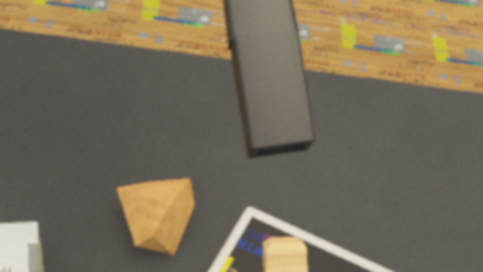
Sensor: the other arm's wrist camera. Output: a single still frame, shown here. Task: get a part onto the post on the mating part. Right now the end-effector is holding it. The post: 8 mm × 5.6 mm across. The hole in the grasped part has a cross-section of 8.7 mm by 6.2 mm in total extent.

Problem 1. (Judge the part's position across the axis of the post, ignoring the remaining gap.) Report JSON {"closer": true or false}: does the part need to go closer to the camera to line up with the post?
{"closer": false}
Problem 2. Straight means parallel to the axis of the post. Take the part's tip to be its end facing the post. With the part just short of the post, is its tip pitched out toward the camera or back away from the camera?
Out toward the camera
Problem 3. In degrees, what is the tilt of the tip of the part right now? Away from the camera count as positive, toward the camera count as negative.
-20°
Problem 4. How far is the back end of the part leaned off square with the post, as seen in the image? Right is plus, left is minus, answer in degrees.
-8°
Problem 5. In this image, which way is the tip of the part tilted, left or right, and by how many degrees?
Right, 8 degrees
